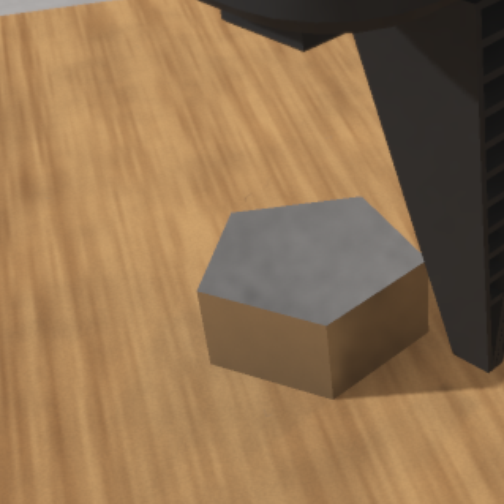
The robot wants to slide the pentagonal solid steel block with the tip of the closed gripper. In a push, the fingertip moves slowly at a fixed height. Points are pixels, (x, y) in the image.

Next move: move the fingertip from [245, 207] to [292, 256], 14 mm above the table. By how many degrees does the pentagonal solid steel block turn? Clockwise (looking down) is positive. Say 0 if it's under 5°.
0
